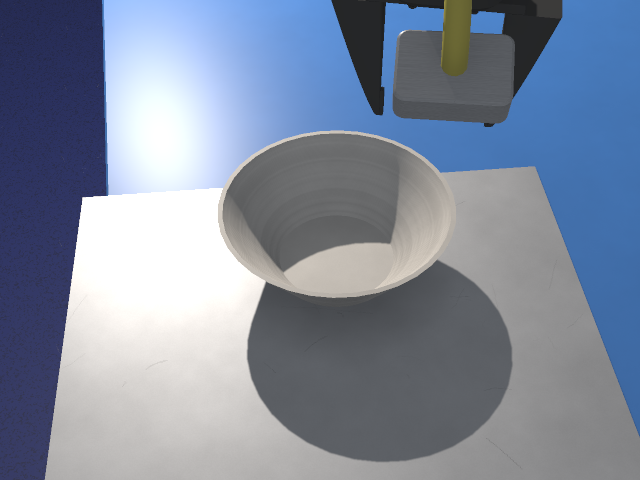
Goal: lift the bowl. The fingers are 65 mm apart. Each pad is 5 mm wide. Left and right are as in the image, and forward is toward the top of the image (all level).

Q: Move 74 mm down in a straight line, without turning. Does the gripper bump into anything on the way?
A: No
